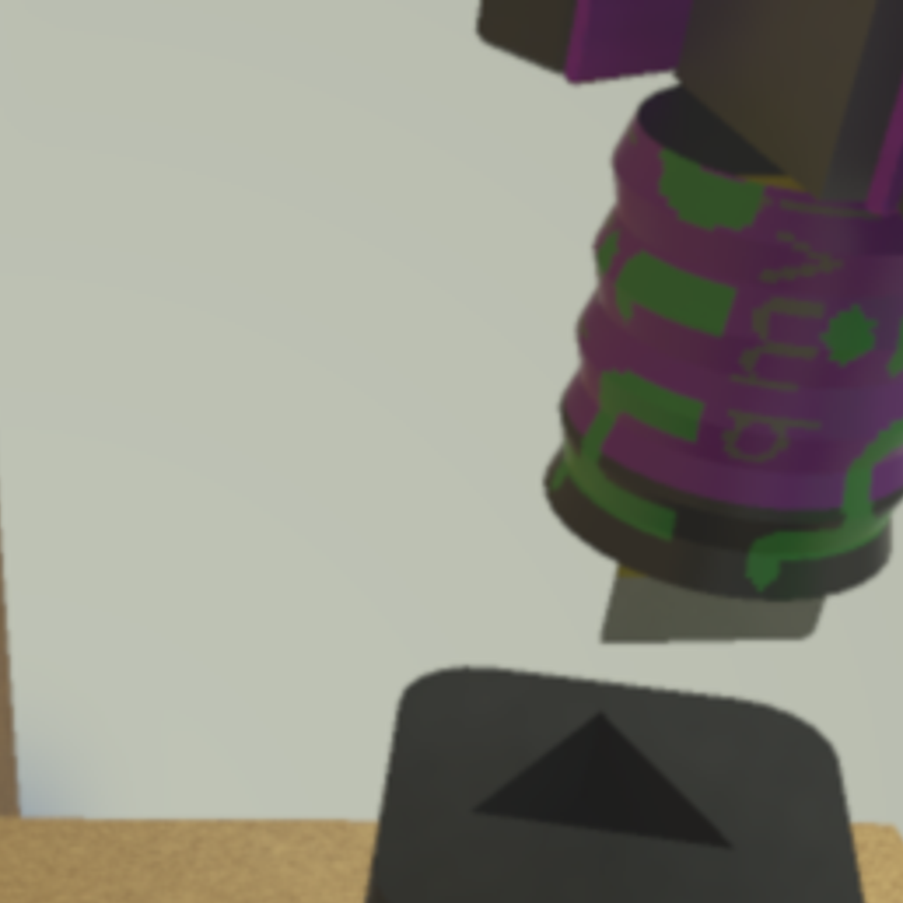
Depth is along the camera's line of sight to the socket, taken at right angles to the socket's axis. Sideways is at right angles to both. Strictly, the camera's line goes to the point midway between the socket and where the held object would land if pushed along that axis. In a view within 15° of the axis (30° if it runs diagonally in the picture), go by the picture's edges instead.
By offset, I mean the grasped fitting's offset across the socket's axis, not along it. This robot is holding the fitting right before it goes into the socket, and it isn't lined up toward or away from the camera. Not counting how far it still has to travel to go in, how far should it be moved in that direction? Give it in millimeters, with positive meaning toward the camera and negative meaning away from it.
+5.0 mm

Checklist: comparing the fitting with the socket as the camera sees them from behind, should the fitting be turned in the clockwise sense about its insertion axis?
Yes

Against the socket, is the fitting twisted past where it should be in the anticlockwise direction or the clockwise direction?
anticlockwise

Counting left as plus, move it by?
2.1 mm

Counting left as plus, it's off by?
-2.1 mm

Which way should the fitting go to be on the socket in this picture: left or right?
left
